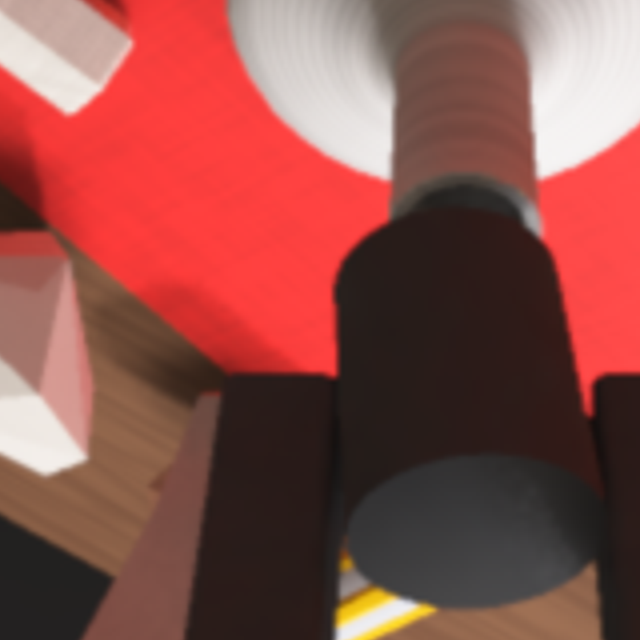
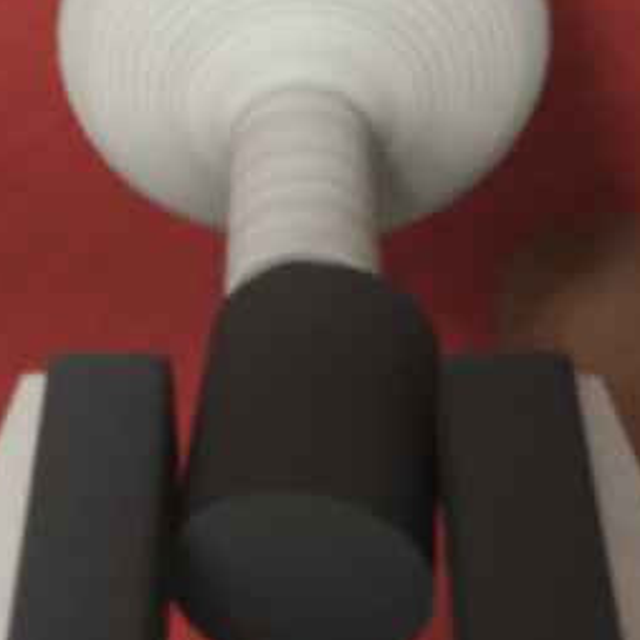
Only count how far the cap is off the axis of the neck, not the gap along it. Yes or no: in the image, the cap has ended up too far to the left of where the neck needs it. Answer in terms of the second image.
No
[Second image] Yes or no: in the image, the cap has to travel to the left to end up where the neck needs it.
Yes
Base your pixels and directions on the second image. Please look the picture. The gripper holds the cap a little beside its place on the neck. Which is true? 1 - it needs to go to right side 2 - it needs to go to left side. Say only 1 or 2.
2
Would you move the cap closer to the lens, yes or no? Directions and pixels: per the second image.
No
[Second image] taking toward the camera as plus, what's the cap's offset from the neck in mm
+0.6 mm
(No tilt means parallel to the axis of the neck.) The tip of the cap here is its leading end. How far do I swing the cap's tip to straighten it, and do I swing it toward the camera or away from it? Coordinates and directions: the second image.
4°, toward the camera
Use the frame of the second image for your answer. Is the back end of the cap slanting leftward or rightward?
It slants leftward.
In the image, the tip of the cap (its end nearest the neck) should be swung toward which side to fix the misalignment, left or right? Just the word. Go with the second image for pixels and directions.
left
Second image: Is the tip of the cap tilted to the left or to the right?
The tip is tilted to the right.
